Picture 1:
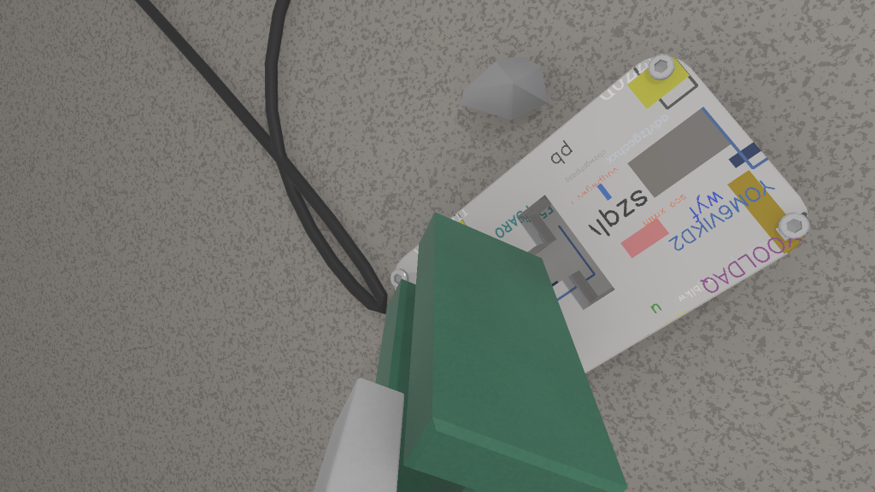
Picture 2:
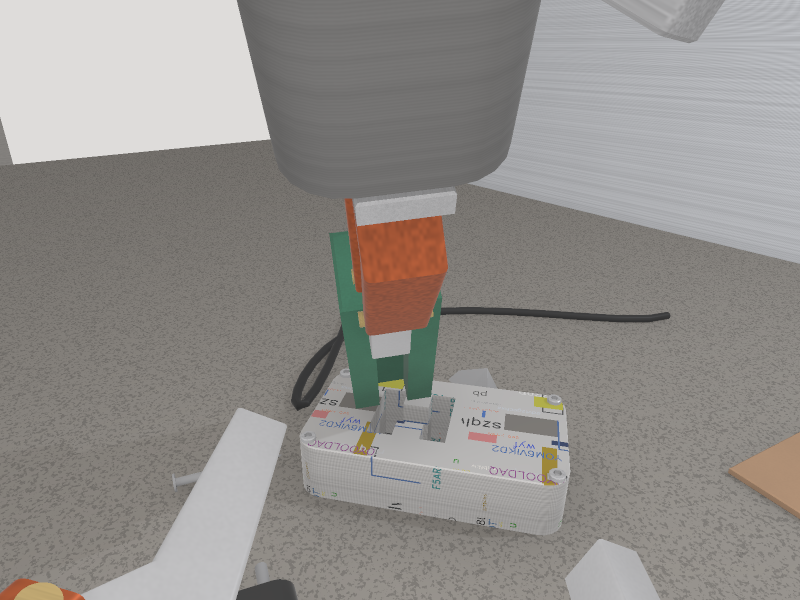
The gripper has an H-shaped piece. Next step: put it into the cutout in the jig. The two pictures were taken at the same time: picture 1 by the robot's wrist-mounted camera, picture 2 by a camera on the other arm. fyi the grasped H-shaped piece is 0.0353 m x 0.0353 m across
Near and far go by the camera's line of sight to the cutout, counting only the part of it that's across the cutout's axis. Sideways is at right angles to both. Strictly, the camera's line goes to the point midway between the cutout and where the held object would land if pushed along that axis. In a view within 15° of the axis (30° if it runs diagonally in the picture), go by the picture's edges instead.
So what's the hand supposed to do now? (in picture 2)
Swing the H-shaped piece's rear end 32 deg to the far side, pivoting on its tip. Turn it 23 deg clockwise, as seen from its rear end. Shift the H-shaped piece 12 mm right and 13 mm to the near side. Then slide it straight in.
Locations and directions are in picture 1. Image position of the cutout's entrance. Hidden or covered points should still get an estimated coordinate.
(533, 273)
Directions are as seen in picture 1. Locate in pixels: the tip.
(462, 281)
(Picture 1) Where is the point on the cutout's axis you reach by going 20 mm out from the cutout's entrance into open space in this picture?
(514, 282)
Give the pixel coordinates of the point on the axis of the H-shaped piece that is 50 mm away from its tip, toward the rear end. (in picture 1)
(471, 389)
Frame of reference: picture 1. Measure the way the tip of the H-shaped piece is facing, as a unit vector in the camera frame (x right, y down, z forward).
[0.00, -0.43, 0.90]
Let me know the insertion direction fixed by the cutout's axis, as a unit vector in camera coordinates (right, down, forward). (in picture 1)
[0.44, -0.08, 0.90]
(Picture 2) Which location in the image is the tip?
(387, 370)
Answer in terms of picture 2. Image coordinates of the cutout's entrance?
(413, 413)
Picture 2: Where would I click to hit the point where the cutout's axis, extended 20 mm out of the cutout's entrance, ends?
(413, 377)
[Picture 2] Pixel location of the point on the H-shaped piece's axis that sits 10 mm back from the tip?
(387, 360)
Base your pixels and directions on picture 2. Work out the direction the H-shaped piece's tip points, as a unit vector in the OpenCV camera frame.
[0.00, 0.54, 0.84]
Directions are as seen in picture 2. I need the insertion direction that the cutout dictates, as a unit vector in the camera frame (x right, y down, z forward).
[-0.01, 0.91, 0.42]
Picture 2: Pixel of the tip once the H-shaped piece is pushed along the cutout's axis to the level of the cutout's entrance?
(387, 398)
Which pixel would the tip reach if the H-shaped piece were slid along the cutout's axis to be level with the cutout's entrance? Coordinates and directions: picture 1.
(481, 274)
